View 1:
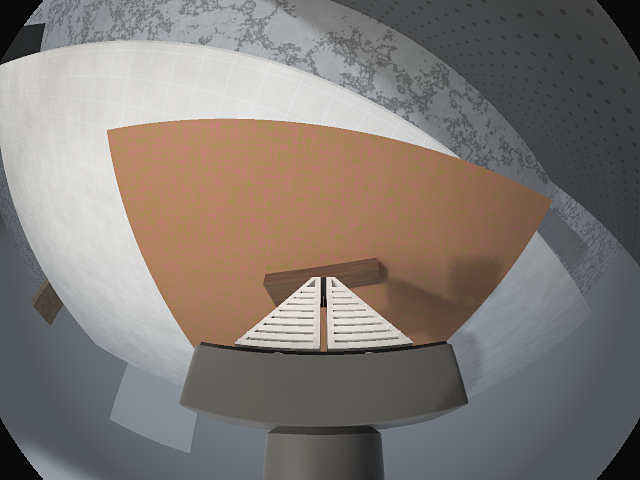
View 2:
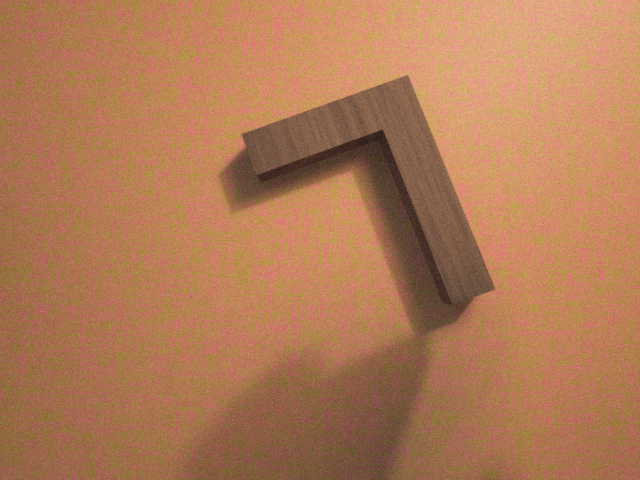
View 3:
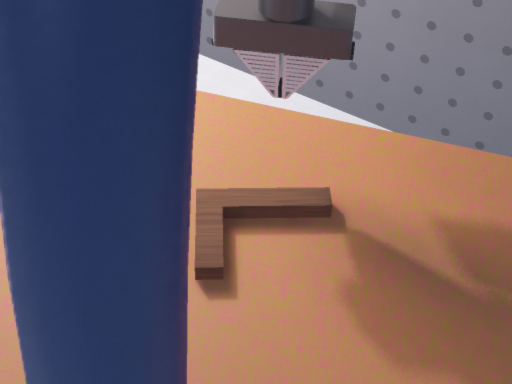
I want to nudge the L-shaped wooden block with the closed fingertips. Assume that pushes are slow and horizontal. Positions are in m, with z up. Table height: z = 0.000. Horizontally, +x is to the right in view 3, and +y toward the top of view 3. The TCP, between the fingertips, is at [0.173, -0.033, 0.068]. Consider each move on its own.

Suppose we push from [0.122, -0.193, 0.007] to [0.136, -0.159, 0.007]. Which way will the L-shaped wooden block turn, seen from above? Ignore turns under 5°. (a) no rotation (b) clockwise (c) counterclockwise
a

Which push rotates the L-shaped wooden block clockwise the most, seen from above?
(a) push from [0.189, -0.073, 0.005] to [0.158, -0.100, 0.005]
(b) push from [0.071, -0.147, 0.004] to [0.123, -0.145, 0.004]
(a)

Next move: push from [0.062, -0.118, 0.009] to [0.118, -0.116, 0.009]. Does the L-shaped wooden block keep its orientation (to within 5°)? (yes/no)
yes
